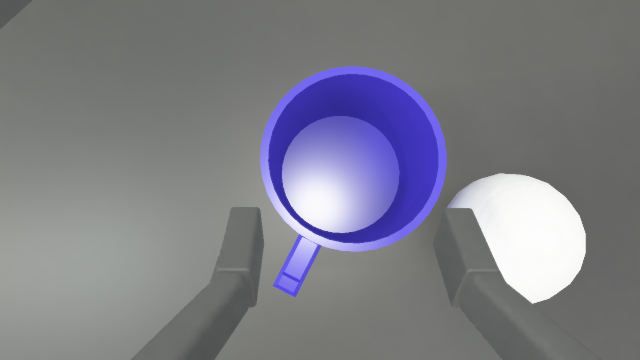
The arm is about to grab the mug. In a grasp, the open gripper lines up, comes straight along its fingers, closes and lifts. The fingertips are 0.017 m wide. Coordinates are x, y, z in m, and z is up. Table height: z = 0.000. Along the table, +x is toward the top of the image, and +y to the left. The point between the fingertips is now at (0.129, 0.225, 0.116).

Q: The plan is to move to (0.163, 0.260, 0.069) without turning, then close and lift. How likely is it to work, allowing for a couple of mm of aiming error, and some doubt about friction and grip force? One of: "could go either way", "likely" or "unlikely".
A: likely

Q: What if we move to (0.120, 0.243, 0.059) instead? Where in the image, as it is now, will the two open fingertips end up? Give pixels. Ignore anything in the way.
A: (240, 241) and (363, 241)

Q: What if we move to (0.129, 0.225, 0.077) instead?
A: (274, 222) and (408, 223)
